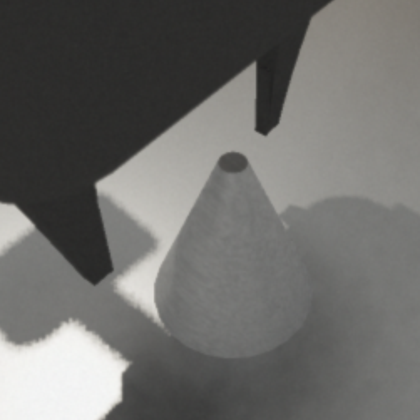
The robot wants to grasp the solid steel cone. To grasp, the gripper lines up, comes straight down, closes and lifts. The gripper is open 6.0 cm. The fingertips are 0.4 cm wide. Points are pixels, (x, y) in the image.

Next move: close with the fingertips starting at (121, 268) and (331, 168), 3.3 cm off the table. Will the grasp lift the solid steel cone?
Yes.
